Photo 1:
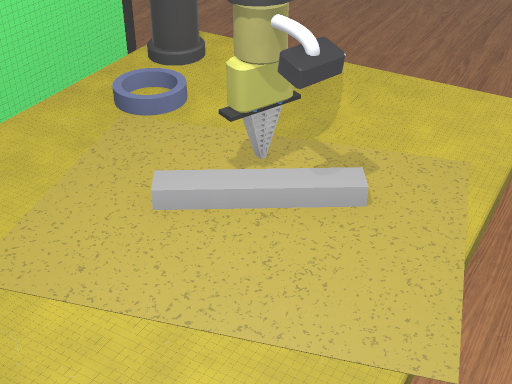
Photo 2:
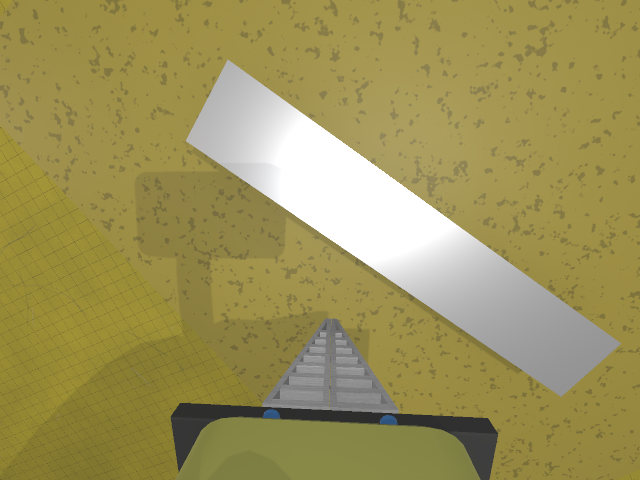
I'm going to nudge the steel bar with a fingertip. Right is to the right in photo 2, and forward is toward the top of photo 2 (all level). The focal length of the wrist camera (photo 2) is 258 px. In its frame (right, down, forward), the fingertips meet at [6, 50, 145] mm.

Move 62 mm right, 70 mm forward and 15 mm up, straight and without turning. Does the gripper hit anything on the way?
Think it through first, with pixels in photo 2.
Path of the gripper's tip: [331, 328] to [475, 207]
Height above the table: 15 mm to 30 mm
After 37 mm, a finger hits the steel bar at [390, 279].
Answer: Yes.

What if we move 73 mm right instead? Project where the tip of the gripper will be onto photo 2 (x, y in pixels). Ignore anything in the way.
[464, 332]

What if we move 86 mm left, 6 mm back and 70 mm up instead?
[59, 460]

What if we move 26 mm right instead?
[378, 329]
